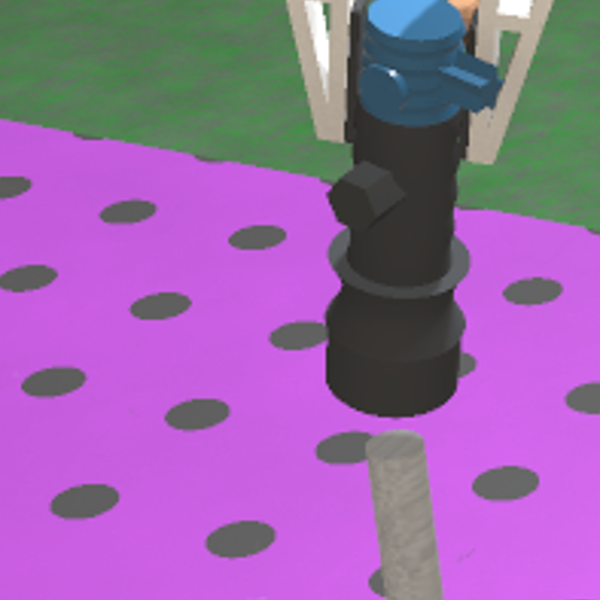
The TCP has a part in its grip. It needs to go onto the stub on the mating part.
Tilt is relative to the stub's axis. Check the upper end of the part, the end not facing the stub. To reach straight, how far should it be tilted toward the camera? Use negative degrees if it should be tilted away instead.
-9°
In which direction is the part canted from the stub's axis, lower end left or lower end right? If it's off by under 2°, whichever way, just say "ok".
left
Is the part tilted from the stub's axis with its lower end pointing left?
yes
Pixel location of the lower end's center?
(391, 378)
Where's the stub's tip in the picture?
(394, 444)
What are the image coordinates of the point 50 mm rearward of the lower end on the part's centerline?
(409, 107)
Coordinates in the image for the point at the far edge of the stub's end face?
(392, 430)
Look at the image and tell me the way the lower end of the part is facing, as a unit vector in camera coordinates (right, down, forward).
[-0.17, 0.78, 0.60]
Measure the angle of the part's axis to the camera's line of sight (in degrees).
53°
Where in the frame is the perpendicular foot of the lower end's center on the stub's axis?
(386, 382)
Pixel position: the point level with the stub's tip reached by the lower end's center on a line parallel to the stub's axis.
(399, 440)
